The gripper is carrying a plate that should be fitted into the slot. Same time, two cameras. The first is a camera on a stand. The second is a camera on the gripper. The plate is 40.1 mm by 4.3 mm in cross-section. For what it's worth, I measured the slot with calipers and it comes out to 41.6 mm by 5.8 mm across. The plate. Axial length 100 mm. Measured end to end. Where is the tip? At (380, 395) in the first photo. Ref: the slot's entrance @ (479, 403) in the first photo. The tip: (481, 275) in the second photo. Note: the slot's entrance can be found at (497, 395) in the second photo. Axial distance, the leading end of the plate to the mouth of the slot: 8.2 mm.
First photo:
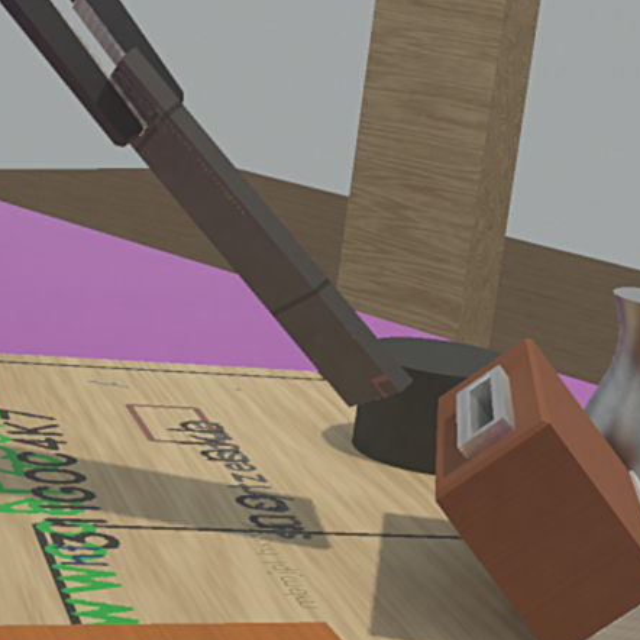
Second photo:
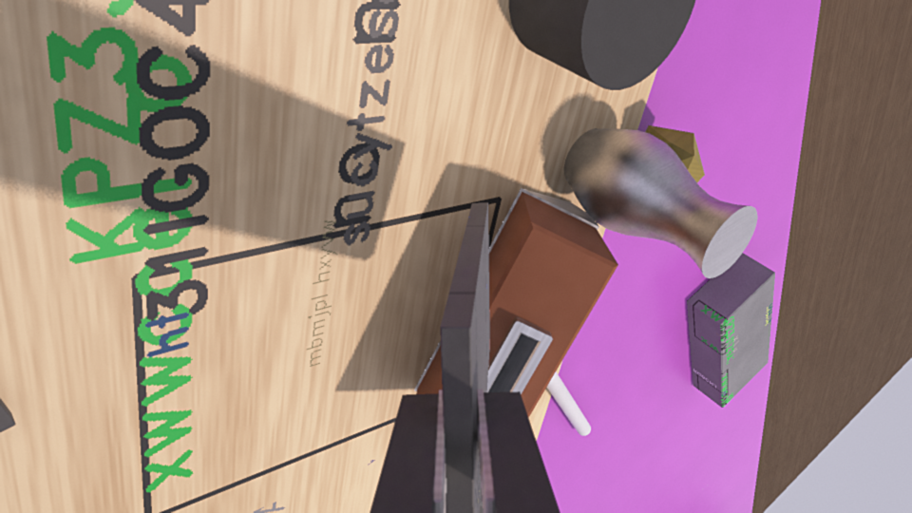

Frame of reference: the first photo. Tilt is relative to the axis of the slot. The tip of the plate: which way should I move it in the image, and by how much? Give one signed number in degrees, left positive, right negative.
3°

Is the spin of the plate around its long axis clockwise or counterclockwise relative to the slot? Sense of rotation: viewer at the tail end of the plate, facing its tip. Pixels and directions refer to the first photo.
Counterclockwise

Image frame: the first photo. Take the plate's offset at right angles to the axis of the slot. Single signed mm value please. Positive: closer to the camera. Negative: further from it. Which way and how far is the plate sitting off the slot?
-37.2

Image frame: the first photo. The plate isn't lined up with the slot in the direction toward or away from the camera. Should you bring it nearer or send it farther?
Nearer

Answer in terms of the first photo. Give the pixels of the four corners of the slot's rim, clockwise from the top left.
(468, 389), (488, 375), (492, 420), (469, 435)

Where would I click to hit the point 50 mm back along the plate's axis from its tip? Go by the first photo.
(247, 235)

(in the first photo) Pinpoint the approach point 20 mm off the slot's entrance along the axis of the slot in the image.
(426, 331)

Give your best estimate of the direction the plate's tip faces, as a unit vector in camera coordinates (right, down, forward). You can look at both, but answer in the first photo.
[0.64, 0.77, 0.03]

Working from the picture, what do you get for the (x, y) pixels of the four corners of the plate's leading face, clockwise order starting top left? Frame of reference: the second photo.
(472, 203), (488, 202), (489, 344), (474, 344)

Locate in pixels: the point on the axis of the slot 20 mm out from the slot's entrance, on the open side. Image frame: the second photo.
(499, 429)

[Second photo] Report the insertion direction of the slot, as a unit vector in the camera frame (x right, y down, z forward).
[0.02, -0.29, 0.96]

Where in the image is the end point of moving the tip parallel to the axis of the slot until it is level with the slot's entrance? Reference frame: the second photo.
(480, 266)

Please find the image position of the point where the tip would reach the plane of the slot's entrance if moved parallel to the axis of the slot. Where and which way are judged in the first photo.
(400, 422)

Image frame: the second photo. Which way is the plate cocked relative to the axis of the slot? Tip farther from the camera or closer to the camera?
Farther

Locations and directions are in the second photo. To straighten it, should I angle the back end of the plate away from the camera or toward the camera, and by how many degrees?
Away from the camera, 3 degrees
